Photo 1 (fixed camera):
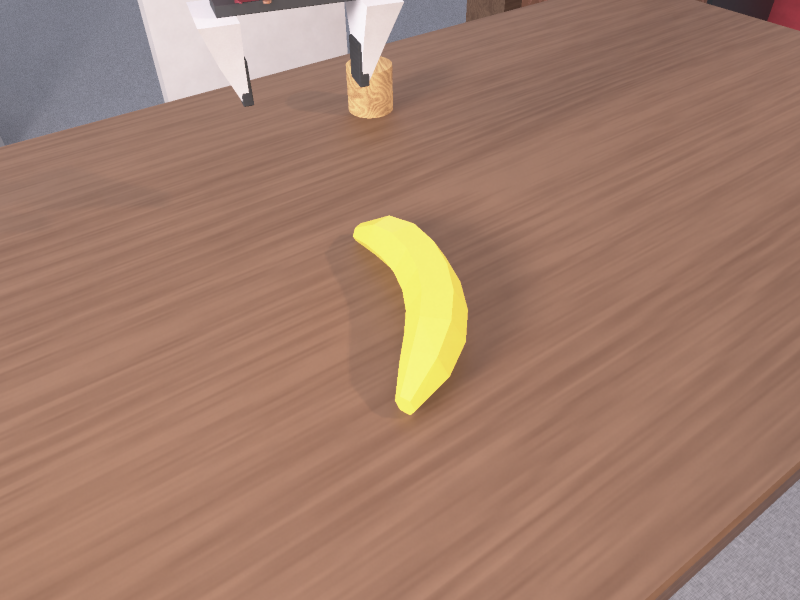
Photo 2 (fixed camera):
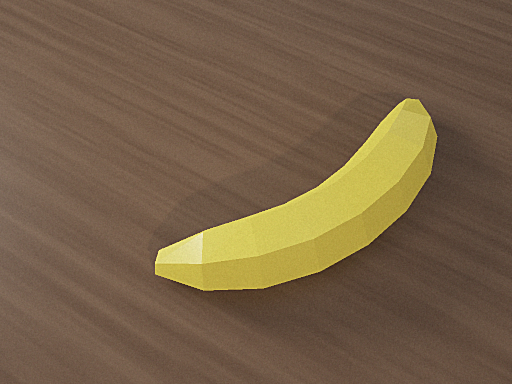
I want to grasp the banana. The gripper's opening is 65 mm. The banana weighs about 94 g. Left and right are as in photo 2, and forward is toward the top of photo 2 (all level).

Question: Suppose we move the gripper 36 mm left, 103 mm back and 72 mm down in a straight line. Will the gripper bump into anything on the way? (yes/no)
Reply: no
